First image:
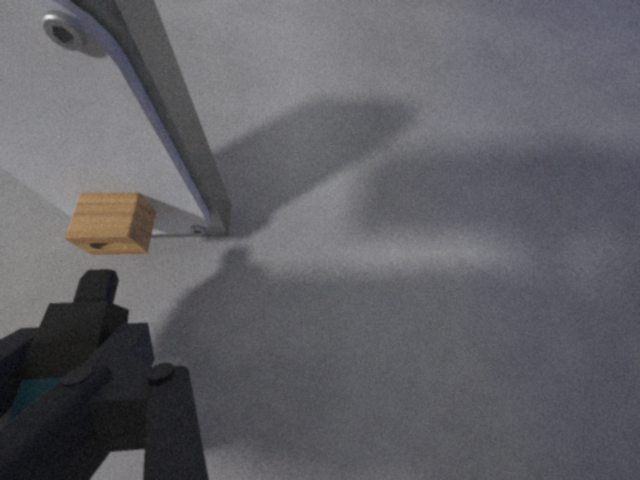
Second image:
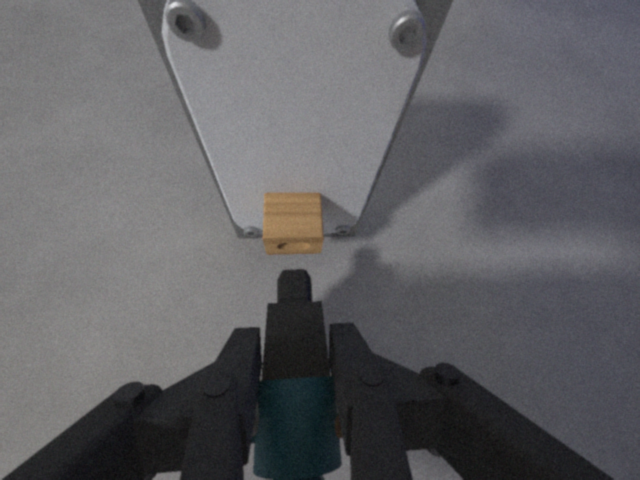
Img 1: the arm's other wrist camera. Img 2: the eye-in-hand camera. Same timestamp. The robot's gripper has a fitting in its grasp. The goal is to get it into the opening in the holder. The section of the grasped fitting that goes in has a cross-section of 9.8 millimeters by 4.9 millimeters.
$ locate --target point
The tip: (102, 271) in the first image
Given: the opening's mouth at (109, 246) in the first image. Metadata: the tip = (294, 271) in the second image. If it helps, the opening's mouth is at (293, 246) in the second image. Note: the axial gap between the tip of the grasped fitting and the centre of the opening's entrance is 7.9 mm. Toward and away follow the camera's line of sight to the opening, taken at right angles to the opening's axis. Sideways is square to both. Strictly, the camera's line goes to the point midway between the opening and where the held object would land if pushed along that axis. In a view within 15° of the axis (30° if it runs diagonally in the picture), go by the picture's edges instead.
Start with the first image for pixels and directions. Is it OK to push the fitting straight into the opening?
Yes. It's lined up and straight, so slide it straight in.

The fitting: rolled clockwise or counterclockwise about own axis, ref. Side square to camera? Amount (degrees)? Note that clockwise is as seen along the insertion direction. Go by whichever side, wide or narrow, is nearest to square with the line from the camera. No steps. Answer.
Counterclockwise, 33 degrees
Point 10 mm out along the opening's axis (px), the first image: (100, 278)
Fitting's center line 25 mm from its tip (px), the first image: (75, 366)
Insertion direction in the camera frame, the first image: [-0.06, -0.90, 0.43]
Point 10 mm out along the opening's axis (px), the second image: (294, 278)
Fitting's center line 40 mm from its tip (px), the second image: (297, 437)
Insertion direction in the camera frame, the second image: [-0.06, -0.90, 0.43]
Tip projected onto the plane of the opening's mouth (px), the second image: (293, 246)
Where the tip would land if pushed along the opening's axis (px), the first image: (109, 246)
